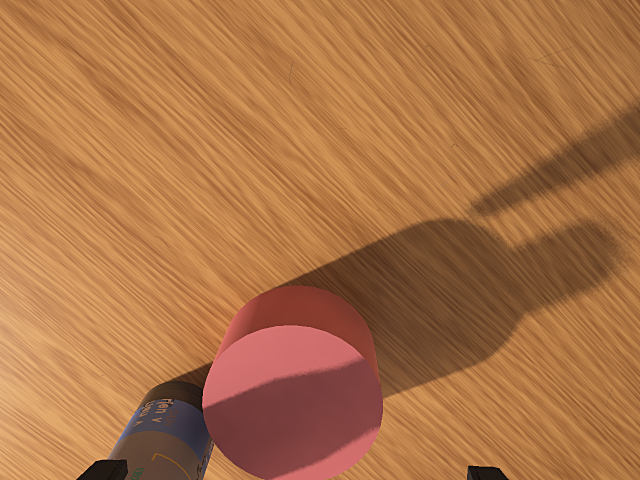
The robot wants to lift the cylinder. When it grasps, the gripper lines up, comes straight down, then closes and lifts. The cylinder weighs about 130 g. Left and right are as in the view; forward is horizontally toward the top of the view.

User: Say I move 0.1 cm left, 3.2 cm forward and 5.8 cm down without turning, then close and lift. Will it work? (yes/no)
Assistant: no

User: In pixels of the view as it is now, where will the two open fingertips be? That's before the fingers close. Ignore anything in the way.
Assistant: [169, 297] and [434, 300]

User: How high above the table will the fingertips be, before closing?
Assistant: 2.4 cm

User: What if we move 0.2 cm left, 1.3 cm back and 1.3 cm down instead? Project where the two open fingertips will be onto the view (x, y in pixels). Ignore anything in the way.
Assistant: [137, 472] and [447, 478]

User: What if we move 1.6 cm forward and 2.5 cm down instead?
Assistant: [149, 376] and [453, 380]

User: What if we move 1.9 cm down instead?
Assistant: [147, 428] and [454, 433]

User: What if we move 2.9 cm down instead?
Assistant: [157, 410] and [447, 415]

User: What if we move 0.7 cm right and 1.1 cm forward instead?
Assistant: [149, 436] and [494, 441]

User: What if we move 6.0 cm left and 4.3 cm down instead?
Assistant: [13, 388] and [282, 392]
